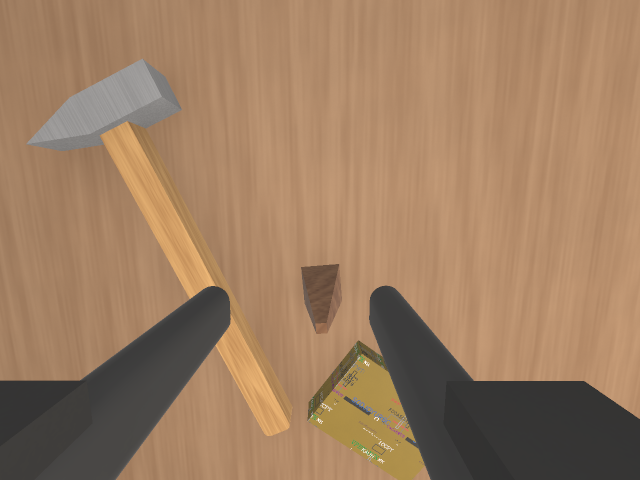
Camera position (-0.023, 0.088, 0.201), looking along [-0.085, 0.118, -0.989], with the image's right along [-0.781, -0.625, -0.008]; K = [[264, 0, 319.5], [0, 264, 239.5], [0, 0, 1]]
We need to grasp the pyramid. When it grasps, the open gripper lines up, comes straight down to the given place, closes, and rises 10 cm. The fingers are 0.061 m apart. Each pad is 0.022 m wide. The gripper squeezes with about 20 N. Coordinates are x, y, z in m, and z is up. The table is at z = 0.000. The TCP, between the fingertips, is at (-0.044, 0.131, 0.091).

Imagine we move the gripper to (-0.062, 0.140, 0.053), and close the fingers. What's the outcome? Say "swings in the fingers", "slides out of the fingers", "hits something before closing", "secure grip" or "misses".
secure grip

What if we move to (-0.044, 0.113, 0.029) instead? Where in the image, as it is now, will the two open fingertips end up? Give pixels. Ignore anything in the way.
(278, 251) and (370, 251)

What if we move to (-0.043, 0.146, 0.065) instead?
(228, 308) and (340, 308)
